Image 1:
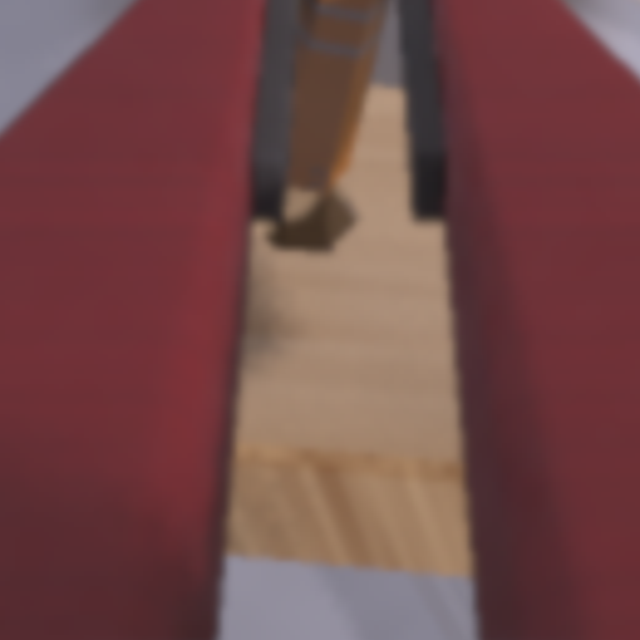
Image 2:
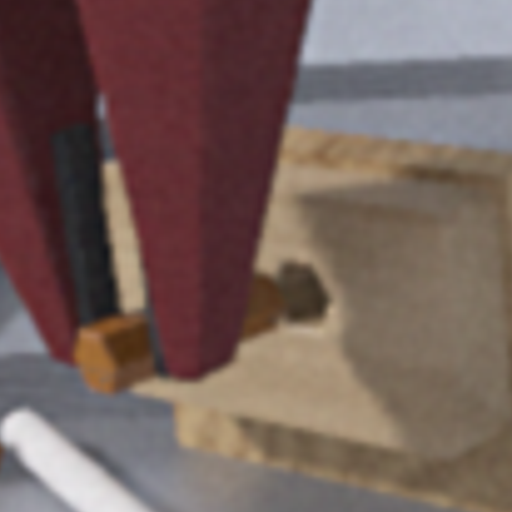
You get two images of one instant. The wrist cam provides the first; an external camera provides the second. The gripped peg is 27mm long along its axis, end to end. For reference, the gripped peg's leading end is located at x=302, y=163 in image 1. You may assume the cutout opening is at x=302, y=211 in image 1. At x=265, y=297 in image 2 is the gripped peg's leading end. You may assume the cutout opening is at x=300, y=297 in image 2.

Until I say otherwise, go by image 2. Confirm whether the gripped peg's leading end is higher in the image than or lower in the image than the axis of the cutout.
higher

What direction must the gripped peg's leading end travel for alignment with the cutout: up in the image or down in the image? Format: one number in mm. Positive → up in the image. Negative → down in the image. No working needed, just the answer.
-2

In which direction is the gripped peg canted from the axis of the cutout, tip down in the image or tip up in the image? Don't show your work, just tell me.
down

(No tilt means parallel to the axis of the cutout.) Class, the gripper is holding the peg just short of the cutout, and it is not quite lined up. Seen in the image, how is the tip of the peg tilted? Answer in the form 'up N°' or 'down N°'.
down 2°

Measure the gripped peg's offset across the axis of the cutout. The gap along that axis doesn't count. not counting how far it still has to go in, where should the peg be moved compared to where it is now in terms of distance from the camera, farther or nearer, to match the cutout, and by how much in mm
farther, 1 mm

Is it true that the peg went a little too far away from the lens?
No

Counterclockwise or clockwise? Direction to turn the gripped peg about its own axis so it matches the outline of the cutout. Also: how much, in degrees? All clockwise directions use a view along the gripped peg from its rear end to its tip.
clockwise, 1 degree

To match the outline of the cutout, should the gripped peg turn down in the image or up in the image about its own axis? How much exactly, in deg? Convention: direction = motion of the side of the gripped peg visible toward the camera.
down, 1 degree

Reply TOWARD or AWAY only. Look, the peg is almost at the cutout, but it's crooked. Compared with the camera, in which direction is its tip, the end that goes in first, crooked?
TOWARD

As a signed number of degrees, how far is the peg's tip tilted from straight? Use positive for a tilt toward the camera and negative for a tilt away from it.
+6°
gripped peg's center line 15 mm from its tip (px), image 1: x=336, y=16
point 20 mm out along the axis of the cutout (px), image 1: x=321, y=19
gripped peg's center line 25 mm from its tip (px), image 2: x=105, y=359
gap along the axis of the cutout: 7 mm
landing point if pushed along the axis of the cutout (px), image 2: x=301, y=281
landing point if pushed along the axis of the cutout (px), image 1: x=296, y=229
